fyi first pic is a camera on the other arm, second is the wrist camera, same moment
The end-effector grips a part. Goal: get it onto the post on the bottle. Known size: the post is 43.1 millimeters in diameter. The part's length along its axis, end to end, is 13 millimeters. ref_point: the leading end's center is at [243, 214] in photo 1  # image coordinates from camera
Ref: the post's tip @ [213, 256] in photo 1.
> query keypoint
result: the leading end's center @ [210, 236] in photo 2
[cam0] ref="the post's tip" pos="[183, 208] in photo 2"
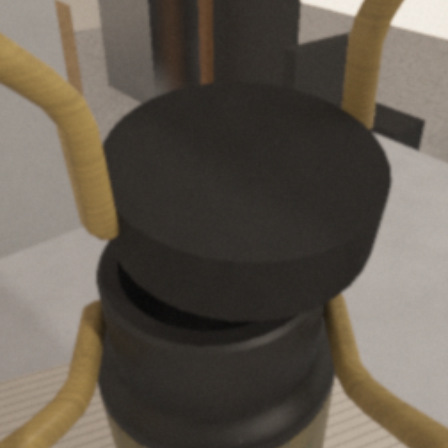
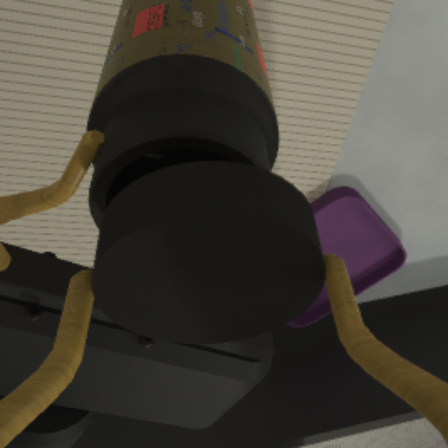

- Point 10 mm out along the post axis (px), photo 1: [211, 215]
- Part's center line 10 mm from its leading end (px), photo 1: [246, 171]
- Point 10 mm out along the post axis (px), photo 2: [183, 239]
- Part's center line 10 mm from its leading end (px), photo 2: [211, 274]
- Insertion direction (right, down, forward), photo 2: [-0.11, -0.62, 0.78]
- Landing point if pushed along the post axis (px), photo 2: [209, 210]
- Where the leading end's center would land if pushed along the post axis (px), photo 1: [243, 248]
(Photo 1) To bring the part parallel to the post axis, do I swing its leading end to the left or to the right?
Right
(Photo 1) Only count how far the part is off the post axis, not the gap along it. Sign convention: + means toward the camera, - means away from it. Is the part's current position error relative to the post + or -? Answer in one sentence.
The error is -.
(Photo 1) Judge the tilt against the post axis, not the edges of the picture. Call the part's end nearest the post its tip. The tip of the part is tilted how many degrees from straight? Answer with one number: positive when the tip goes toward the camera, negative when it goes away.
-4.5°
